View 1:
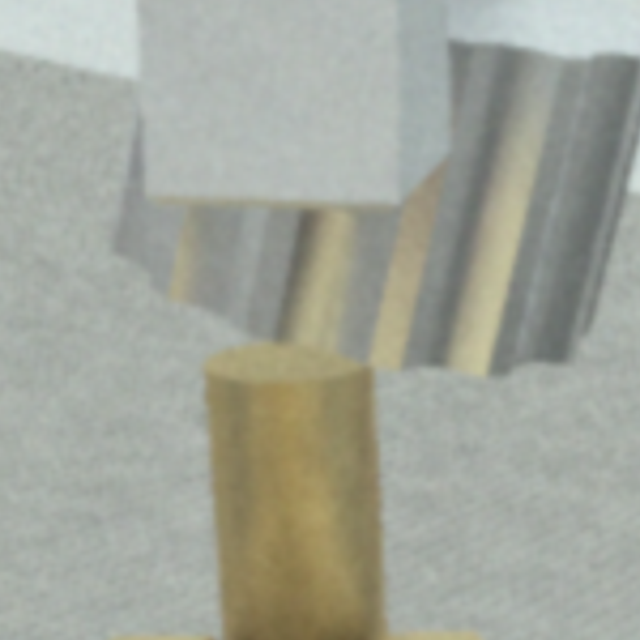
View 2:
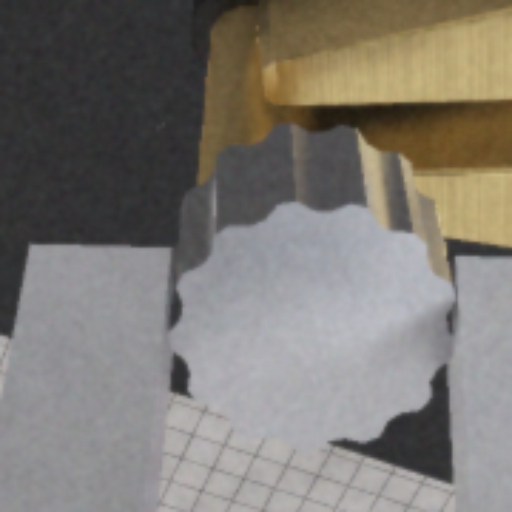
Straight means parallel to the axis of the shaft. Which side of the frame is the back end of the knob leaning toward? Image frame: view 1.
Right

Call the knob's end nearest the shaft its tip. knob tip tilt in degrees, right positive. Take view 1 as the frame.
-14

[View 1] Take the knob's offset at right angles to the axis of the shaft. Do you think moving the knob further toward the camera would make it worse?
Yes

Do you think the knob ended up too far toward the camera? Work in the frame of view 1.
Yes

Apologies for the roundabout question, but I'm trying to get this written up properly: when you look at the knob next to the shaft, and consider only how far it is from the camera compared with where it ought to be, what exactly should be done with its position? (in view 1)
Move it farther from the camera

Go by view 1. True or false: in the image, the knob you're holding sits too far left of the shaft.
False

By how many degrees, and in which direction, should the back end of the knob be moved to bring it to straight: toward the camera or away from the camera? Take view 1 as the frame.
6°, away from the camera
